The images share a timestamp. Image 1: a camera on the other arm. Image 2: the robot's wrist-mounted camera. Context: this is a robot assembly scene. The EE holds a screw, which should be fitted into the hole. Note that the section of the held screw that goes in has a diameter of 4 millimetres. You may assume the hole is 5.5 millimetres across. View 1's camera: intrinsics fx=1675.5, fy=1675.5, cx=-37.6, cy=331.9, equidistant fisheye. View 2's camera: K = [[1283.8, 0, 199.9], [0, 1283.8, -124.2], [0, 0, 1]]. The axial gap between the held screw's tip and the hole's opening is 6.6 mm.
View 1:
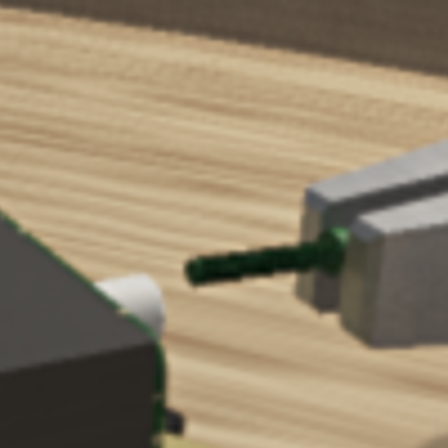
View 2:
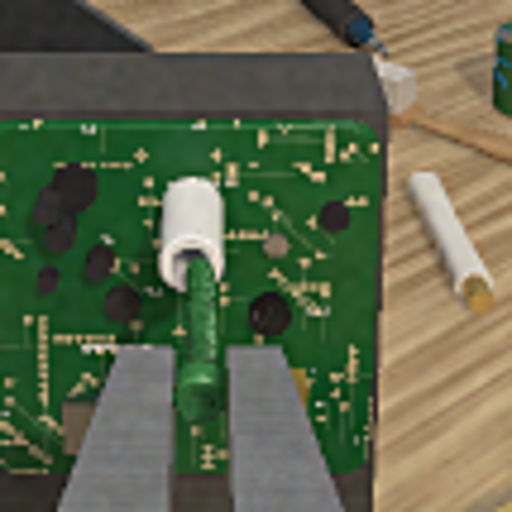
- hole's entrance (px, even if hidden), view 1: (149, 309)
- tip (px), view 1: (191, 272)
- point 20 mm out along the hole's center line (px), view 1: (283, 284)
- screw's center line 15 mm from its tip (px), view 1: (290, 259)
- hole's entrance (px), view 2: (191, 266)
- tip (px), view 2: (200, 271)
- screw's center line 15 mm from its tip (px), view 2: (200, 347)
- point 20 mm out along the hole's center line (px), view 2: (190, 359)
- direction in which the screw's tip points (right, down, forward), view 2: [0.00, -0.30, 0.95]
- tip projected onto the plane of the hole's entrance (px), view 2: (200, 243)
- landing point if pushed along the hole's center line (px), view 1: (146, 280)

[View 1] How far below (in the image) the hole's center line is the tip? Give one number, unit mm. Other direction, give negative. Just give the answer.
-4

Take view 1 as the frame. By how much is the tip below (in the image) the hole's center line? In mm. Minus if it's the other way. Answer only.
-4

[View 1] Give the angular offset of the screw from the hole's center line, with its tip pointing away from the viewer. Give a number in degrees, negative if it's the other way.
-1

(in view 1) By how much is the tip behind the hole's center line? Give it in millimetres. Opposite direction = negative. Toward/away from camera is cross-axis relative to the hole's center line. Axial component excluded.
0

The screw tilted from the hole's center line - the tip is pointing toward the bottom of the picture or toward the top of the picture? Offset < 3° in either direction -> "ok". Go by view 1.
ok
